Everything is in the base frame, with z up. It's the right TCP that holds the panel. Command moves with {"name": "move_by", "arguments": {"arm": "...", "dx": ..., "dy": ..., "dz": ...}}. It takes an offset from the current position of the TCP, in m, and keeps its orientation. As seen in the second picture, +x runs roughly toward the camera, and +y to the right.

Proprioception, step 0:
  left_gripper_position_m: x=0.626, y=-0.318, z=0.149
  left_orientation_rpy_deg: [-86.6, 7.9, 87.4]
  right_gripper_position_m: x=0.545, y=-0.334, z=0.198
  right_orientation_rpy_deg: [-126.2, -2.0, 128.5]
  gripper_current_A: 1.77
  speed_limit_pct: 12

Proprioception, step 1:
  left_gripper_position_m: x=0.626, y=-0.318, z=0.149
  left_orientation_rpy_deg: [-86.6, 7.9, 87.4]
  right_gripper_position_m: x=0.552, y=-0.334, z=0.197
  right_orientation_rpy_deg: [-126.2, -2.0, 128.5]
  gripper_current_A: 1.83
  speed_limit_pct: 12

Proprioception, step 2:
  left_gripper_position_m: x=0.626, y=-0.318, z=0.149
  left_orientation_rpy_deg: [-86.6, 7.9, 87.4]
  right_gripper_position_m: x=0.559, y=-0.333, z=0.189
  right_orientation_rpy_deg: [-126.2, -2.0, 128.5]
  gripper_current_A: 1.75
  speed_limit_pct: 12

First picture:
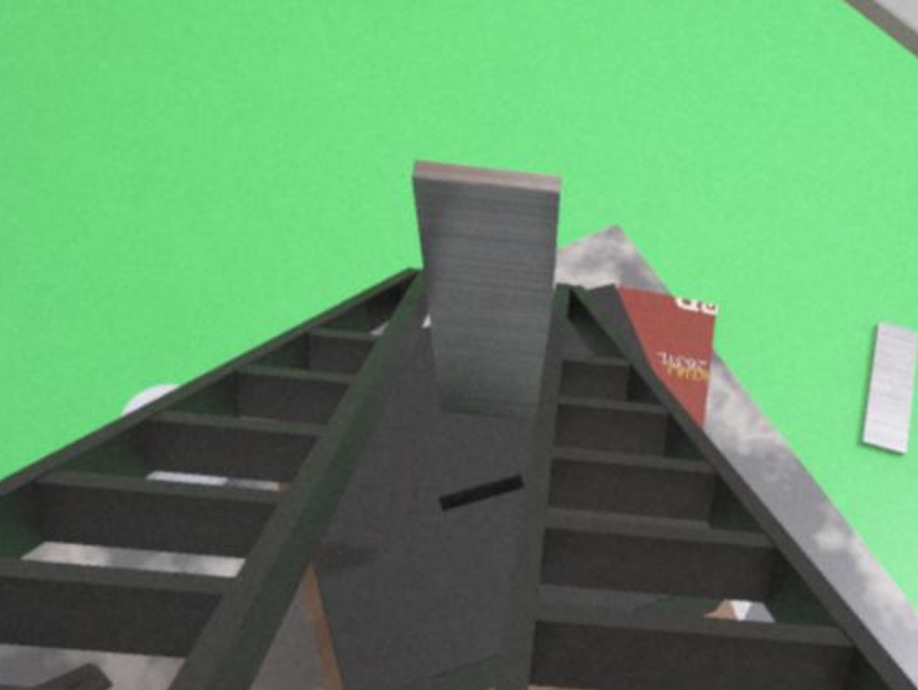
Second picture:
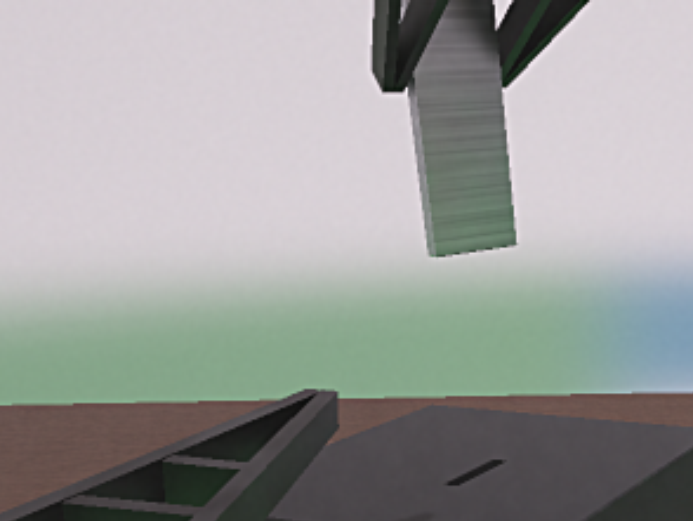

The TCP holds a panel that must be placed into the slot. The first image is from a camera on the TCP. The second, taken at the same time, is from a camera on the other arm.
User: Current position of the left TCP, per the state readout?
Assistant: x=0.626, y=-0.318, z=0.149

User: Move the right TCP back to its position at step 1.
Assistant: {"name": "move_by", "arguments": {"arm": "right", "dx": -0.007, "dy": -0.001, "dz": 0.008}}
